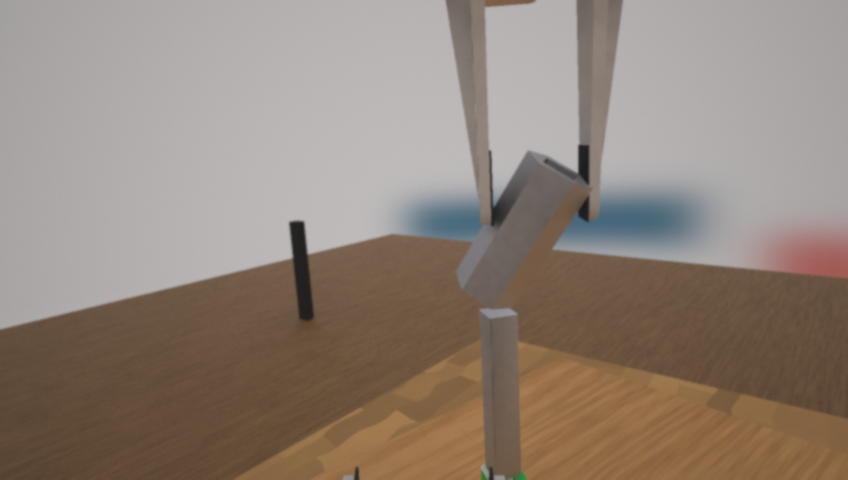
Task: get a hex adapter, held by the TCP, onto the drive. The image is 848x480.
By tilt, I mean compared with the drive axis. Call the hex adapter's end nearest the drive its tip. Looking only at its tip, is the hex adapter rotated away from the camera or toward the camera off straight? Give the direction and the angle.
Away from the camera, 12°
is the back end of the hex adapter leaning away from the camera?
no
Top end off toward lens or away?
toward
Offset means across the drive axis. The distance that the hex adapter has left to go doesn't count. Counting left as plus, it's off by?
4.4 mm
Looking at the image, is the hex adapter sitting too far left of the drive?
Yes
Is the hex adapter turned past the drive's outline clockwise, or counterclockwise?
clockwise
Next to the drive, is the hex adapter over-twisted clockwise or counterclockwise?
clockwise
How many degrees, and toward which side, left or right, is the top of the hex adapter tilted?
31 degrees, right
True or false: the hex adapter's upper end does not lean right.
false
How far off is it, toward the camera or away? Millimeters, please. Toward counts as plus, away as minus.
+1.8 mm
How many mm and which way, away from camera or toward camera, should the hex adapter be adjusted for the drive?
1.8 mm away from the camera.
